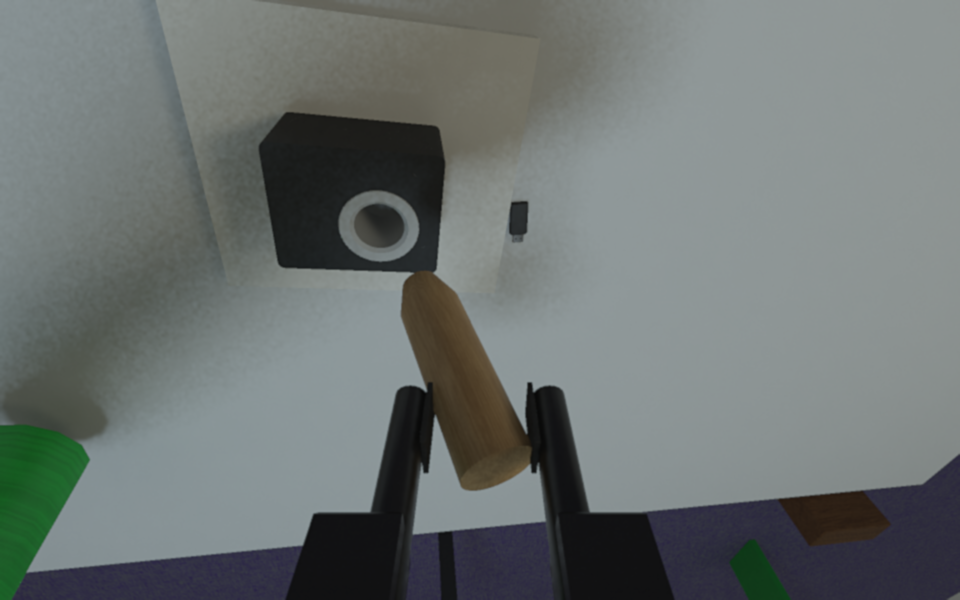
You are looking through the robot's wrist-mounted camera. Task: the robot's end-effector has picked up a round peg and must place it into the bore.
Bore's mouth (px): (379, 228)
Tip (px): (420, 285)
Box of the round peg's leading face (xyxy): [402, 270, 438, 298]
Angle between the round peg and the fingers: 24°
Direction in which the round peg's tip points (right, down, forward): [-0.36, -0.67, 0.65]
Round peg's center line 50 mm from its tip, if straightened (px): (423, 370)
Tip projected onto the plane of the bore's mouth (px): (418, 224)

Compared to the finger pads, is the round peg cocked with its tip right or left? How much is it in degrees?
Left, 21°

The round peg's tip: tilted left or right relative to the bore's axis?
Left

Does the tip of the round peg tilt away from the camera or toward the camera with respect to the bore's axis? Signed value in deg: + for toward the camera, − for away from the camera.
6

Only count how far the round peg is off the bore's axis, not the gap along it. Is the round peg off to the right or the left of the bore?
It's off to the right.

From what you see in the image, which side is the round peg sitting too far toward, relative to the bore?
The right

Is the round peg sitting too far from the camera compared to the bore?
No
